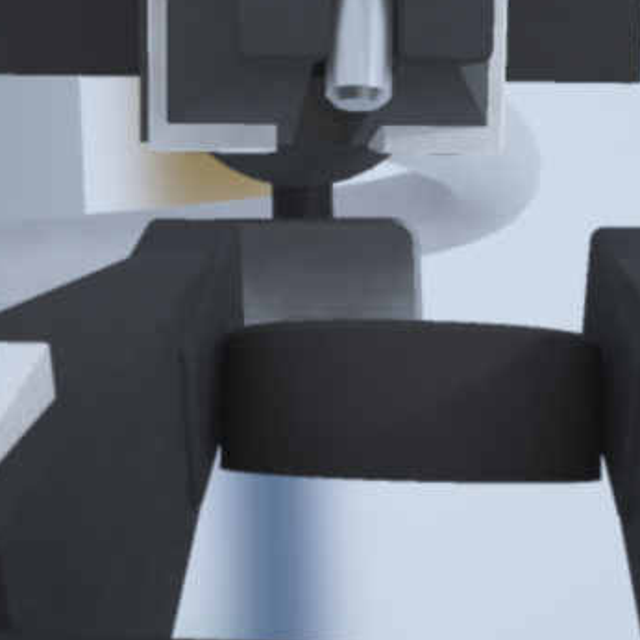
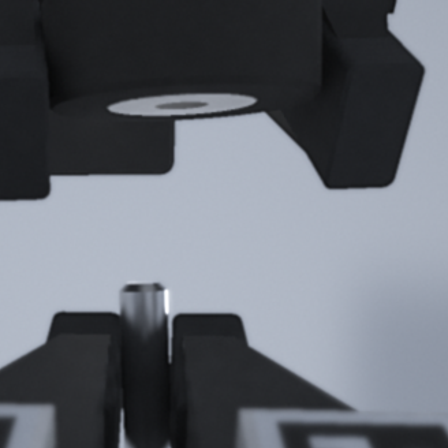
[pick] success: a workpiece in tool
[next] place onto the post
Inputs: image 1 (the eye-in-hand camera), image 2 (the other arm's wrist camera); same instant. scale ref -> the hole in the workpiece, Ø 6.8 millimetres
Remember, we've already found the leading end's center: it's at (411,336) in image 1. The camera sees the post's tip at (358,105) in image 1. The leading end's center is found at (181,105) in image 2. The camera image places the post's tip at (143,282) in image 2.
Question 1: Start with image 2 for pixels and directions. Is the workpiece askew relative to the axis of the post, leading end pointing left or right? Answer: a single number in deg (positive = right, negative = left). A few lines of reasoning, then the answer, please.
Leading end at (181,105)
10 mm back along its center line: (179,23)
If it were straight, that would be at (179,23)
The difference has a component of 0.0 px left
At about 8.09 px/mm, that's 0.0 / 8.09 = 0.0 mm
Its back end leans asin(0.0 / 10) = 0° that way
Final answer: 0

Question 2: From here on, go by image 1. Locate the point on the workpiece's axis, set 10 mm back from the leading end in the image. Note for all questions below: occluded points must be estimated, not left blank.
(409,446)

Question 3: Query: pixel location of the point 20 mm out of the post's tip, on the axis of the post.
(352,312)

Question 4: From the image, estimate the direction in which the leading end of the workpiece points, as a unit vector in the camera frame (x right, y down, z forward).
[0.03, -0.99, 0.17]

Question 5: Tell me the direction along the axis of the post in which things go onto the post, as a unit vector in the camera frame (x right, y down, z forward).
[0.03, -0.99, 0.17]

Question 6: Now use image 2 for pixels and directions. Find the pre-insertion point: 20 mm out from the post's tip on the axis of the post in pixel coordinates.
(138,123)

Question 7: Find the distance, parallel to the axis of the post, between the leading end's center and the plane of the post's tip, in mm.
22.0 mm

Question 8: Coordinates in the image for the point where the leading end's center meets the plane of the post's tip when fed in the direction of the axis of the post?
(185,280)

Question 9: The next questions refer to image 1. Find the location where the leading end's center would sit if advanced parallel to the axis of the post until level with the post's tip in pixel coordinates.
(415,105)

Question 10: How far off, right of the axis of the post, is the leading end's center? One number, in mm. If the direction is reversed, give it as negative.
5.5

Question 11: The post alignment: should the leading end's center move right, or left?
Left
